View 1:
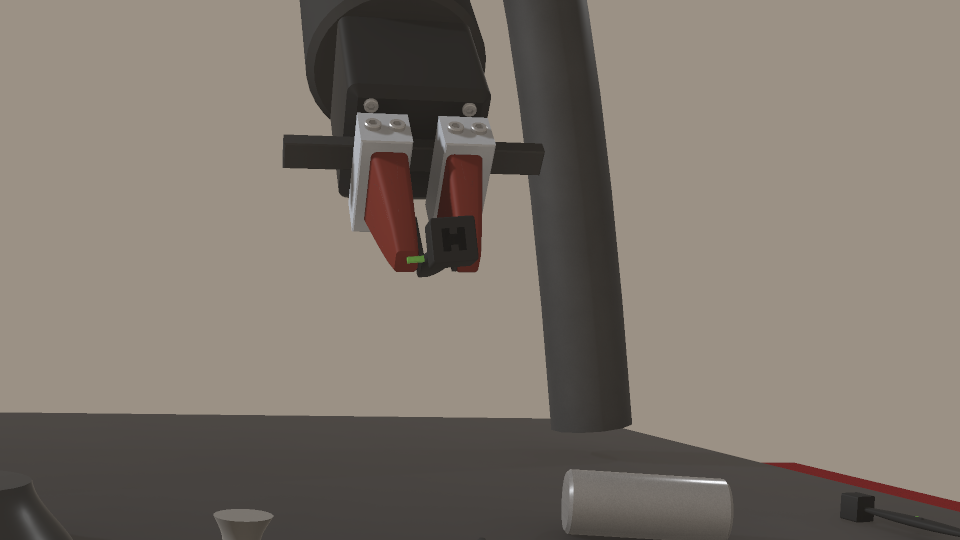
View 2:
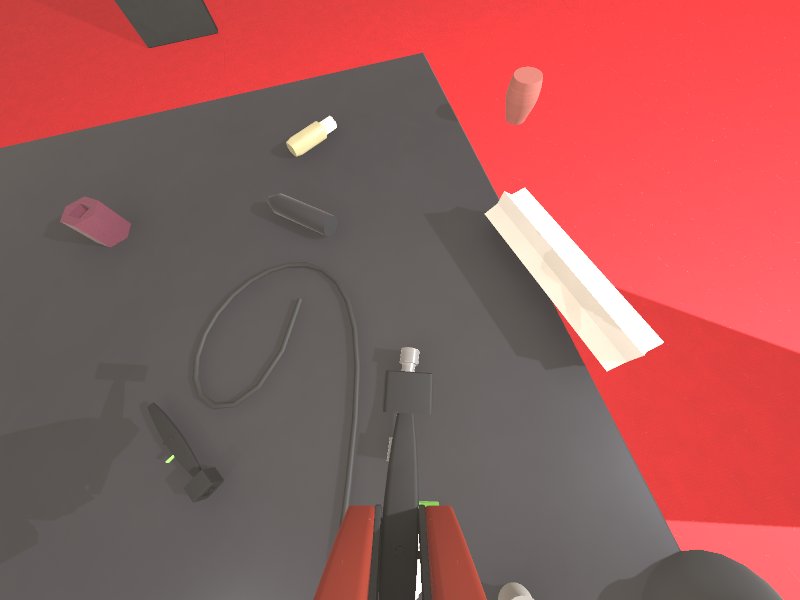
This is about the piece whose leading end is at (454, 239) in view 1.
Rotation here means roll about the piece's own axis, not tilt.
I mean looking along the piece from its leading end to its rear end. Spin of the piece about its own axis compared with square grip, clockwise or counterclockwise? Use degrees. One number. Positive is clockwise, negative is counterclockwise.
-5

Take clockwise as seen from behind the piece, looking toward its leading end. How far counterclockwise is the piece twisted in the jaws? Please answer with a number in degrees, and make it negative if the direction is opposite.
-5

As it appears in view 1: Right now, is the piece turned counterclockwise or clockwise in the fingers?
Counterclockwise
